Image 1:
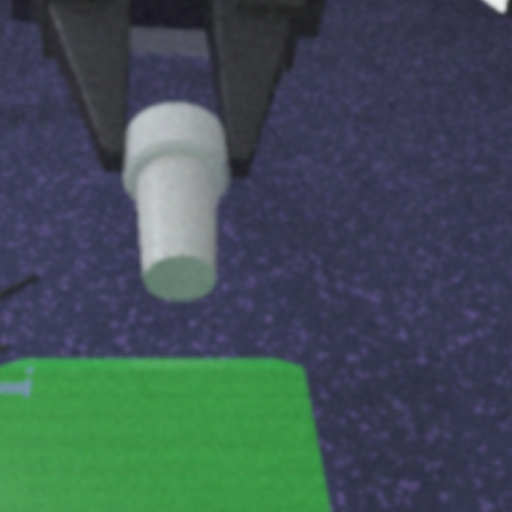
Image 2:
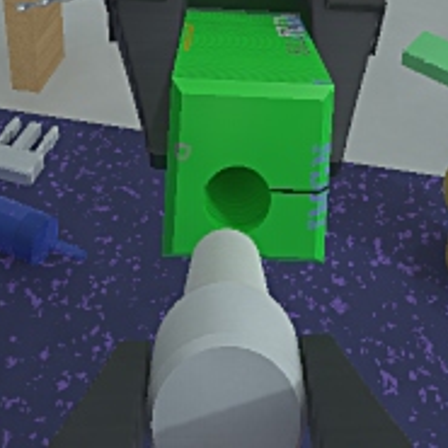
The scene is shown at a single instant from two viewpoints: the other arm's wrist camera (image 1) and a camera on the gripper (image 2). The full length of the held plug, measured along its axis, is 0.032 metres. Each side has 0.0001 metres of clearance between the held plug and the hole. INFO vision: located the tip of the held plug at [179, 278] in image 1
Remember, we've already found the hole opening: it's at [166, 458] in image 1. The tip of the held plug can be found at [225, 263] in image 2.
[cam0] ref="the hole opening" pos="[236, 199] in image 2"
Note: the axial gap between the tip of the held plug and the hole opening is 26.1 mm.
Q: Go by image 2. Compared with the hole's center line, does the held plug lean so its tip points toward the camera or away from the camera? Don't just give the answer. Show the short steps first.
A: Tip at [225, 263]
30 mm back along its center line: [226, 405]
If it were straight, that would be at [227, 412]
The difference has a component of 6.5 px toward the camera
At about 7.89 px/mm, that's 6.5 / 7.89 = 0.8 mm
Its back end leans asin(0.8 / 30) = 2° that way, so its tip points away from the camera
So: away
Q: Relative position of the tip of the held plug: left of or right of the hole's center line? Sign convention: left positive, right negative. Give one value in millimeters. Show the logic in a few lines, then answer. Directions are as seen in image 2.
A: Tip at [225, 263], hole at [236, 199]
Gap along the axis ≈ 26.1 mm
Pushed straight in, it lands at [224, 187]
Its miss has a component of 11.8 px left
Scale that way ≈ 4.69 px/mm
Offset = 11.8 / 4.69 = 2.5 mm
So: 2.5
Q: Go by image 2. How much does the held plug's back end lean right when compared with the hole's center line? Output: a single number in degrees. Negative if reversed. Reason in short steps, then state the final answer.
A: Tip at [225, 263]
30 mm back along its center line: [226, 405]
If it were straight, that would be at [227, 412]
The difference has a component of 0.9 px left
At about 7.94 px/mm, that's 0.9 / 7.94 = 0.1 mm
Its back end leans asin(0.1 / 30) = 0° that way
So: 0
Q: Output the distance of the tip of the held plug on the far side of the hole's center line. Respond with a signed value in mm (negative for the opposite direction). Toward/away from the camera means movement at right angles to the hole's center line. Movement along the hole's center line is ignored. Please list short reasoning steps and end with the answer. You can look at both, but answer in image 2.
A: Image 2: tip at [225, 263], hole at [236, 199]
Image 1: tip at [179, 278], hole at [166, 458]
Let g be the gap along the axis, d the offset away from image 2's camera, and s the offset to the right in image 2
s ≈ -2.5 mm
In image 2 it looks 9.7 mm out along the axis: 0.47 g + 0.88 d + 0.02 s = 9.7
In image 1 it looks 24.5 mm out along the axis: 0.9 g - 0.44 d + 0.05 s = 24.5
Solving: g = 26.0 mm, d = -2.8 mm
So: -2.8
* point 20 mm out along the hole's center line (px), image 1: [163, 321]
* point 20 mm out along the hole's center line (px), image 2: [239, 257]
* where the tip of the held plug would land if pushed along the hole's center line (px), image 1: [186, 448]
